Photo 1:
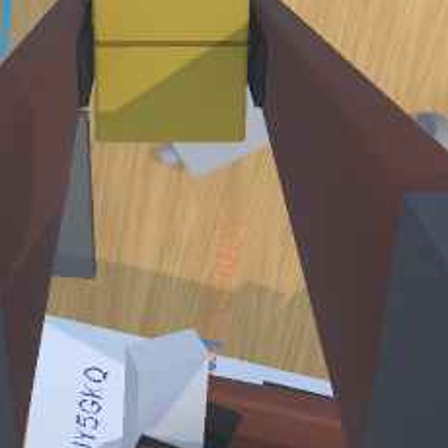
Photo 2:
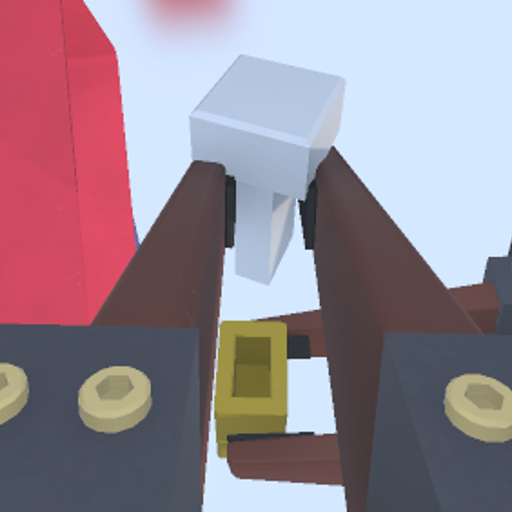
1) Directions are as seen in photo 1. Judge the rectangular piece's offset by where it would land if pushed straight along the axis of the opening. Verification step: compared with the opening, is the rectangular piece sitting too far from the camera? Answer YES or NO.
NO
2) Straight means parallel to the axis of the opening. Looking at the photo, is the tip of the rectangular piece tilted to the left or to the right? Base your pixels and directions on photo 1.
To the right.
